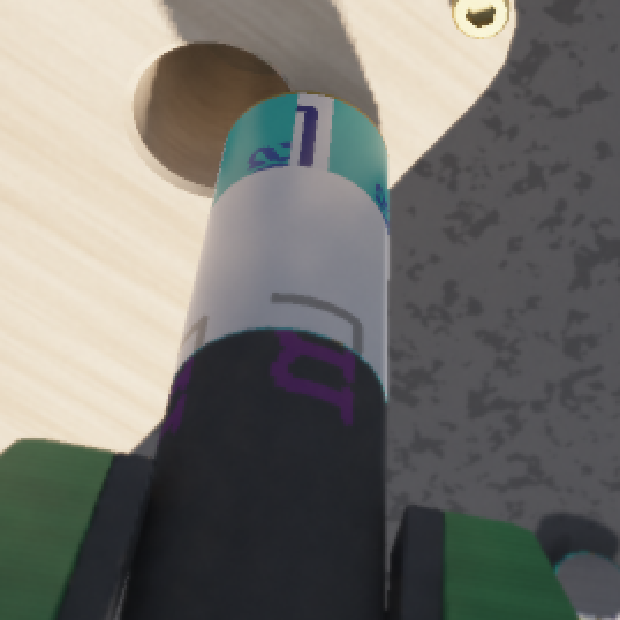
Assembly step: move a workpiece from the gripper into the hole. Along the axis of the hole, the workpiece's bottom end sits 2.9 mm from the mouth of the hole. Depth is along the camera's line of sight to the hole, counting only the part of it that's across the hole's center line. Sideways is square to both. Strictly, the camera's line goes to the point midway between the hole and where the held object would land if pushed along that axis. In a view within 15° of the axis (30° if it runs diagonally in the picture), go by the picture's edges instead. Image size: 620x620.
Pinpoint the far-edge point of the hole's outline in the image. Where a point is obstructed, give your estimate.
[194, 187]
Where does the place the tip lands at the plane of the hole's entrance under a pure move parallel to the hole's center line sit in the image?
[311, 142]
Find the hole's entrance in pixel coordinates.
[214, 122]
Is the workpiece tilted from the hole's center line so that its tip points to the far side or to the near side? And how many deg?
Near side, 2°
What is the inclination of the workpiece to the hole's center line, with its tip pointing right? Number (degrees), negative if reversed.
-5
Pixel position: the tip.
[306, 158]
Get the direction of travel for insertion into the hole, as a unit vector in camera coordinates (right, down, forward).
[0.02, -0.51, 0.86]
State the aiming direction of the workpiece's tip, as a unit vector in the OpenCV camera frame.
[-0.04, -0.56, 0.83]
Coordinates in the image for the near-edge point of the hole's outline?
[236, 51]
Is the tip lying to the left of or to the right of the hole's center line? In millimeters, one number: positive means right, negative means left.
9
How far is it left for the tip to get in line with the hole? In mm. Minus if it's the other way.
9
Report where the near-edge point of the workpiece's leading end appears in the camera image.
[331, 92]
